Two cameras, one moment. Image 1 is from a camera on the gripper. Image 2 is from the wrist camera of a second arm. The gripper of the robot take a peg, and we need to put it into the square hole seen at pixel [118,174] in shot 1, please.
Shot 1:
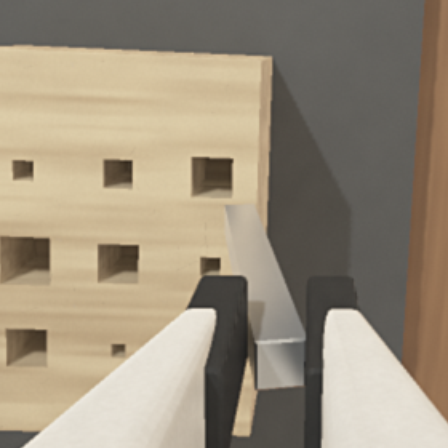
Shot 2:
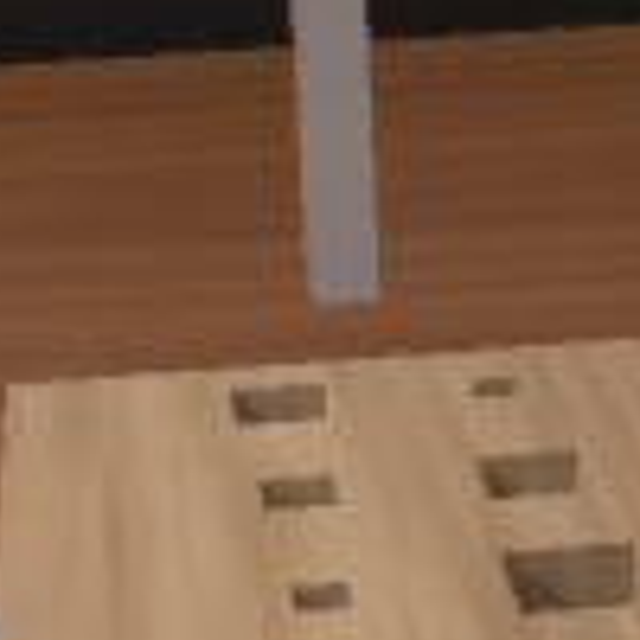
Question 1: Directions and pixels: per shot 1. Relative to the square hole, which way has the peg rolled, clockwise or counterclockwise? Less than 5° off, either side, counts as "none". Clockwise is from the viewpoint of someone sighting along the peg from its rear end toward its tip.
none
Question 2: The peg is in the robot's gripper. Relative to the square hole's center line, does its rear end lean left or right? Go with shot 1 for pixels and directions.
right
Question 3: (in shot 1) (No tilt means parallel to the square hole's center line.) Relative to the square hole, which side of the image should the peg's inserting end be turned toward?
Right
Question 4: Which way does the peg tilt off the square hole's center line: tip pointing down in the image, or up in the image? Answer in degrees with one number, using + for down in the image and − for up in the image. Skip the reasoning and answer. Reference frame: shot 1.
-1
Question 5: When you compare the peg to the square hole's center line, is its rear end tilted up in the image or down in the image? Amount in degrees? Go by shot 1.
1° down
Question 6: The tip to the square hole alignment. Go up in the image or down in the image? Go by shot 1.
up
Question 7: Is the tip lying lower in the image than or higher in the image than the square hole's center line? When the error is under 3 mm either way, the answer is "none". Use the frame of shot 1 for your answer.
lower
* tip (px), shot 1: [239, 218]
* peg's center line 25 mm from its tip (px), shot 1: [247, 246]
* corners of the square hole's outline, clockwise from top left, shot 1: [102, 158], [133, 160], [133, 189], [102, 188]
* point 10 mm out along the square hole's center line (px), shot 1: [107, 181]
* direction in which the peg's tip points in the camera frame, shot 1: [-0.21, -0.16, 0.97]
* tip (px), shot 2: [343, 296]
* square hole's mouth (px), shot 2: [298, 492]
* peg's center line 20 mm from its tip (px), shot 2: [334, 127]
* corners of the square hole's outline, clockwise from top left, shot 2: [258, 479], [332, 474], [340, 504], [263, 510]
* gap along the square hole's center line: 10 mm
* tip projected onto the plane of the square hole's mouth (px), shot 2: [346, 371]
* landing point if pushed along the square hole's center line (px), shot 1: [242, 209]
